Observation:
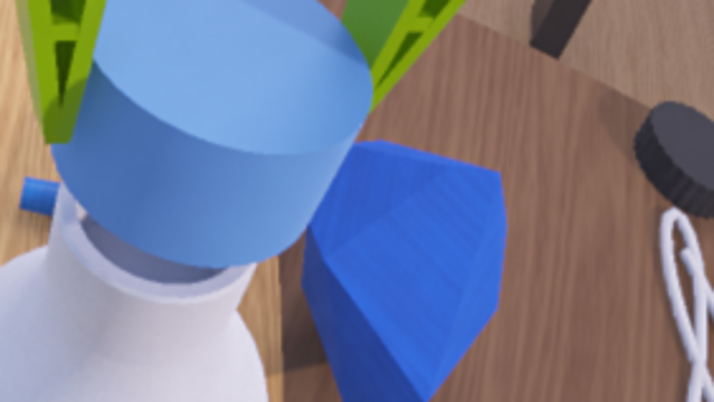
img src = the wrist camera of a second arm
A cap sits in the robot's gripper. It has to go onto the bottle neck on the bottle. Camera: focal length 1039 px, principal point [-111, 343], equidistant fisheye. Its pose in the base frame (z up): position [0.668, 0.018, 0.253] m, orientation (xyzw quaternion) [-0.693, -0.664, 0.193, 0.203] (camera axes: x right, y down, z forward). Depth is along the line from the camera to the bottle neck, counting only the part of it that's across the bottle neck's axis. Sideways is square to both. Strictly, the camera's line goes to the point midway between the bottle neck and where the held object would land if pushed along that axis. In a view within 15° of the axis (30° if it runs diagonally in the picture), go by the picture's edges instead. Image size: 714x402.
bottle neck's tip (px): [162, 213]
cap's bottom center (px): [185, 158]
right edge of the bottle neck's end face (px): [258, 247]
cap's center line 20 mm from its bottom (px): [229, 44]
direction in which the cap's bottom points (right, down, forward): [-0.06, 0.54, 0.84]
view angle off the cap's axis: 47°
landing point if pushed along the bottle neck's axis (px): [165, 217]
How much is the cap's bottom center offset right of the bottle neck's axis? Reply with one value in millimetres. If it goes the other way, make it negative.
0.6
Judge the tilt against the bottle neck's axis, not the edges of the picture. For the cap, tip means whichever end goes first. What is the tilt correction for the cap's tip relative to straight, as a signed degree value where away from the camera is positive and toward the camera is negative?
+2°
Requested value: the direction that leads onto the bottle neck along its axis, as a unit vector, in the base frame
[0.00, 0.00, -1.00]
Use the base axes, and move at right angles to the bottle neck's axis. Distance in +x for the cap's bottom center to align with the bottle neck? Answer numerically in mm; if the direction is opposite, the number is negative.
-0.7
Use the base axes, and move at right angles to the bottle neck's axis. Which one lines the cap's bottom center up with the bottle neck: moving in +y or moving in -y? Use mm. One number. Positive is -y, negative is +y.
0.3
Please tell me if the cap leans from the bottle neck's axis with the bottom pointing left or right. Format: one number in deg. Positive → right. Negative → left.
-3
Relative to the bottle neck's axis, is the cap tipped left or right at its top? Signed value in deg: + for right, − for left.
3
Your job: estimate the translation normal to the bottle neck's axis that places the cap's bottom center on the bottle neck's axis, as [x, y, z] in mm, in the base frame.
[-0.7, -0.3, 0.0]
